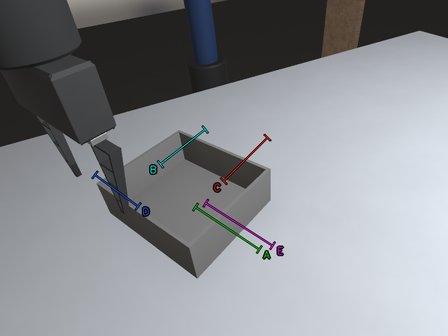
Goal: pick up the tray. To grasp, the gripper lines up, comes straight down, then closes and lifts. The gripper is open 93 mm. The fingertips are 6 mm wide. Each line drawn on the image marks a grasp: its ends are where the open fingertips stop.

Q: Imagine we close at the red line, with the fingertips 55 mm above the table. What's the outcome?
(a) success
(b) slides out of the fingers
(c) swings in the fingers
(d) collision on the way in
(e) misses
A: e
